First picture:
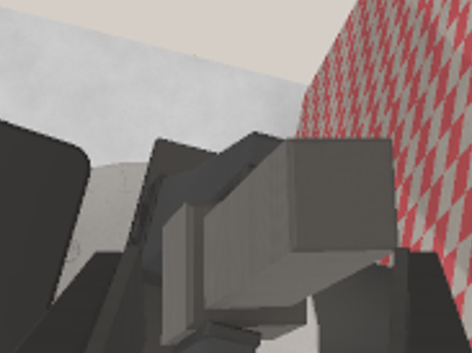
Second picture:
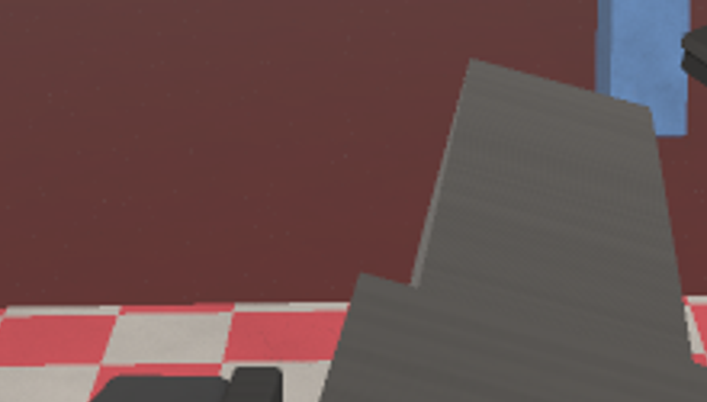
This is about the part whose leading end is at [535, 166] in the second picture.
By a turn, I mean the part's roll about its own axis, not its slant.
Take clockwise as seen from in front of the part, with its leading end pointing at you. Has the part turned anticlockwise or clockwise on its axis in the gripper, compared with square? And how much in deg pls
15° anticlockwise

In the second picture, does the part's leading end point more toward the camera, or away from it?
away

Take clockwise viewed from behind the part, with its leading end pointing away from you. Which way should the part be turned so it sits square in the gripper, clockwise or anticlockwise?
anticlockwise
